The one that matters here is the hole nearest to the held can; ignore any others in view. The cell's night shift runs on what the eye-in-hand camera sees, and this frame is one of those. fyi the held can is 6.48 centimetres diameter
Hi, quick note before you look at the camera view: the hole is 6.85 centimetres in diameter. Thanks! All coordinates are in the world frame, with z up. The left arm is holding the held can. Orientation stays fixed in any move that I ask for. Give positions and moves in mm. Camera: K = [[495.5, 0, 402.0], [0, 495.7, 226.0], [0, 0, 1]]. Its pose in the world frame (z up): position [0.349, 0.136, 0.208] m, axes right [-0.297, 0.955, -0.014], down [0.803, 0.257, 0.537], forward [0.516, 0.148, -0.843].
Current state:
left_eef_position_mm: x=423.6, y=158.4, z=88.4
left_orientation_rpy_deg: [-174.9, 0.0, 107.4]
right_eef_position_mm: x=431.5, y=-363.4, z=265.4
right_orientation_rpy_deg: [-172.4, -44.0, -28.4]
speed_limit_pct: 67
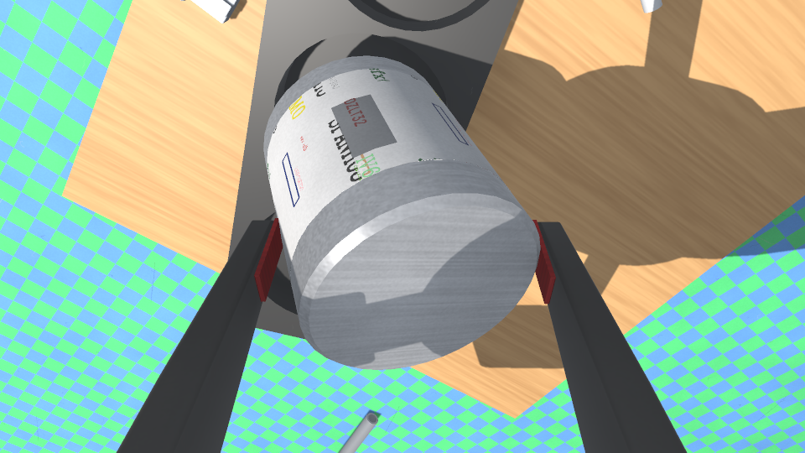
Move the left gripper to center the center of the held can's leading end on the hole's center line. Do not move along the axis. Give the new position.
x=424.8, y=159.0, z=88.4
